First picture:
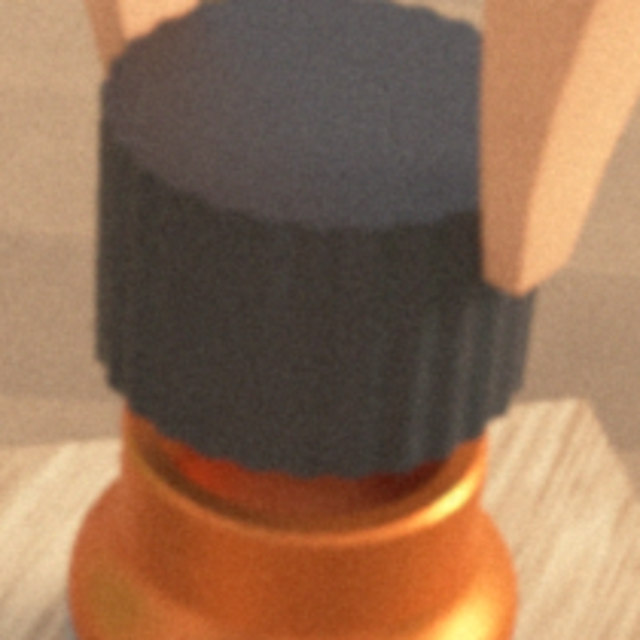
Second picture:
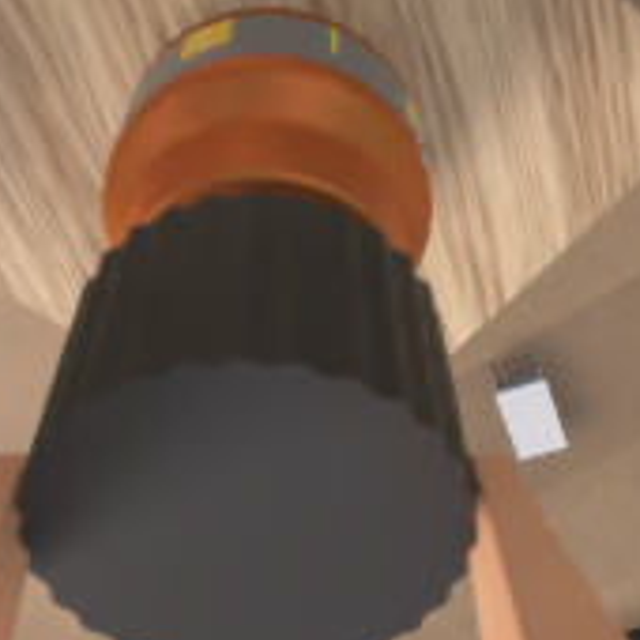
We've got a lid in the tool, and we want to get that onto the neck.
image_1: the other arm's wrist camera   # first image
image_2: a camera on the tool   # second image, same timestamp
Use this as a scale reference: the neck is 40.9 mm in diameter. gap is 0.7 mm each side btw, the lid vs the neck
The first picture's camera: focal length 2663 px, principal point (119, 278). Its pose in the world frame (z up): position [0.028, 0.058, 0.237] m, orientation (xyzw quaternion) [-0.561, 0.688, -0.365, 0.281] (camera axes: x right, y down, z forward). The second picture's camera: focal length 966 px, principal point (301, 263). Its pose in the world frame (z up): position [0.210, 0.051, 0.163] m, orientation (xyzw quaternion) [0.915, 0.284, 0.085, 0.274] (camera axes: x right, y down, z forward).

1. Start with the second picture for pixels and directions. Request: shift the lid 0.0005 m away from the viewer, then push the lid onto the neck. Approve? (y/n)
Yes. It's already straight, so go ahead.
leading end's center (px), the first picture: (309, 342)
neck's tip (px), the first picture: (305, 419)
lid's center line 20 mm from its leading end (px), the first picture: (321, 187)
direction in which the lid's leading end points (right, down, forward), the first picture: [-0.02, 0.82, 0.57]
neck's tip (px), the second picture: (262, 303)
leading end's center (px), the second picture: (258, 350)
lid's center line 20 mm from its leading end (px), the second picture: (252, 463)
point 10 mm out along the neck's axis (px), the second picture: (260, 349)
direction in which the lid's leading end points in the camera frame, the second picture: [0.00, -0.55, 0.83]
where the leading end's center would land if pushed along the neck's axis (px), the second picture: (261, 300)
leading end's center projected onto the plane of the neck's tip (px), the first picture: (302, 422)
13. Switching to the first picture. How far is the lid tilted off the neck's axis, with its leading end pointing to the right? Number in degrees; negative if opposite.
0
